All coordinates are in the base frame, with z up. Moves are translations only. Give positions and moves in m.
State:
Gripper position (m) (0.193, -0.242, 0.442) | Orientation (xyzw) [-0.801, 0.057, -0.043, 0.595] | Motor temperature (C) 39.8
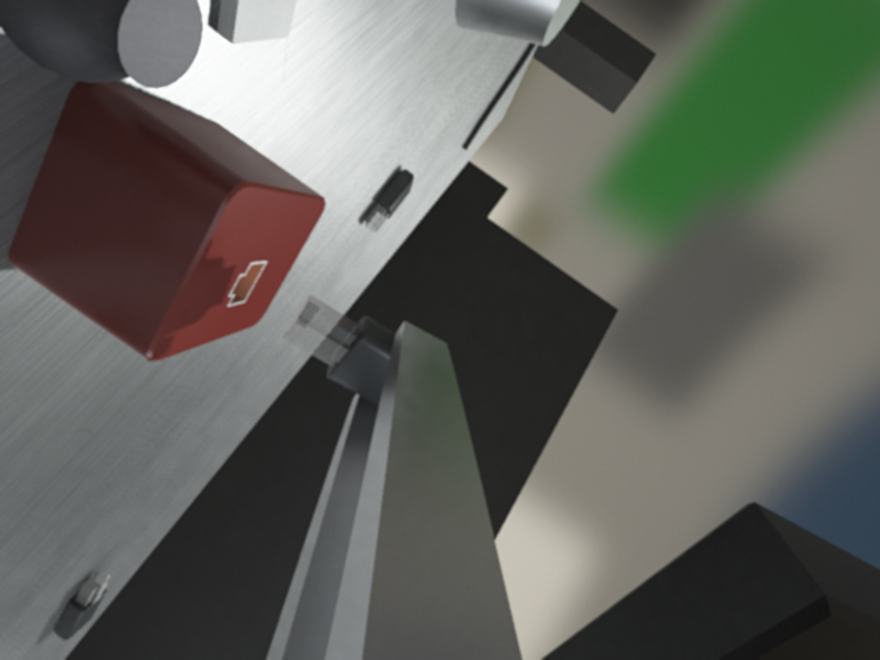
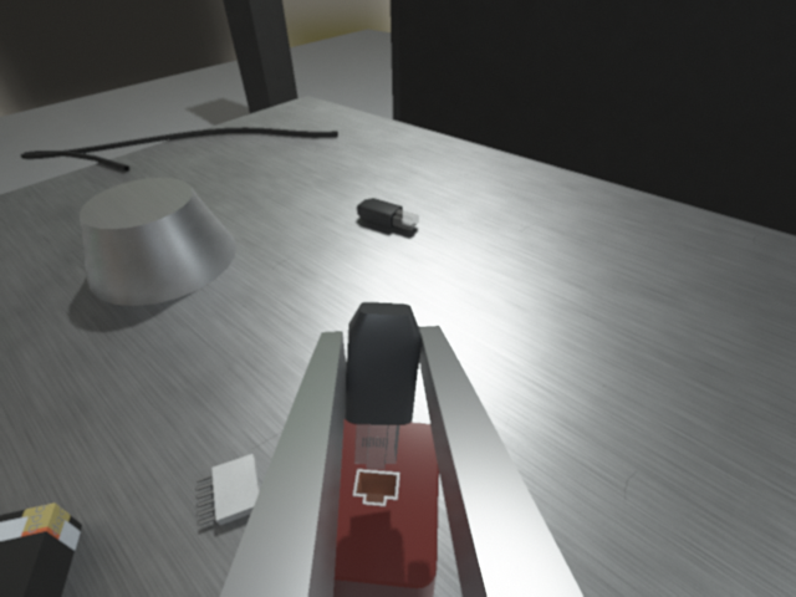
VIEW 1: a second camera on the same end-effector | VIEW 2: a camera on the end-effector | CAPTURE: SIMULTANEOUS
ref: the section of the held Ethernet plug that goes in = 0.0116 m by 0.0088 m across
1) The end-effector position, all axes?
(0.193, -0.242, 0.442)

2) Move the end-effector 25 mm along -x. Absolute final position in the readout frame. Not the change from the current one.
(0.168, -0.242, 0.442)
